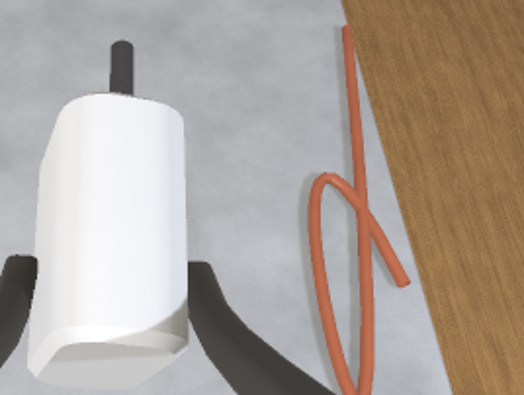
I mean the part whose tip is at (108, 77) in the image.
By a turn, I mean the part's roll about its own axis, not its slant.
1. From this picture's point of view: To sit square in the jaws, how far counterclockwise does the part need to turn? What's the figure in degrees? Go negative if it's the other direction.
+13
